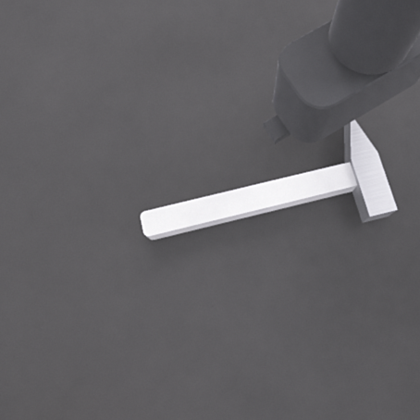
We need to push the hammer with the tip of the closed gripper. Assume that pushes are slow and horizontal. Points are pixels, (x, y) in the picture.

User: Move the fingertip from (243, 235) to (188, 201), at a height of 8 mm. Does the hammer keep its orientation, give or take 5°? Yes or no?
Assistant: No
